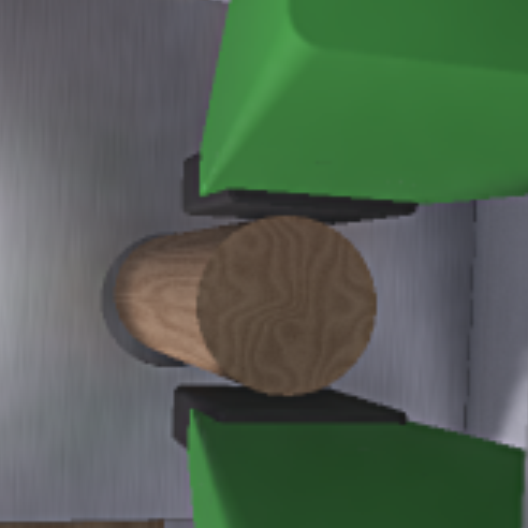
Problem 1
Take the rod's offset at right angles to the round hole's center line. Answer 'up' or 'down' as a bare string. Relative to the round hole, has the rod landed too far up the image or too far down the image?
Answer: up
